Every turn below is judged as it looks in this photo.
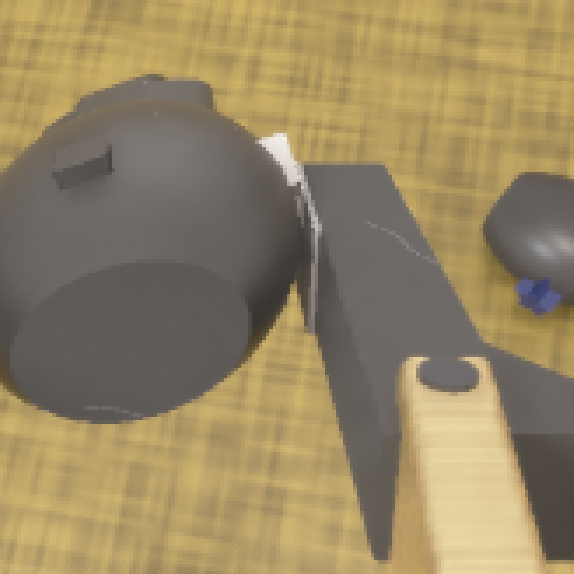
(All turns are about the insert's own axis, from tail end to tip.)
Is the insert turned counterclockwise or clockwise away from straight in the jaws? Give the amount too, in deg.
Counterclockwise, 20°
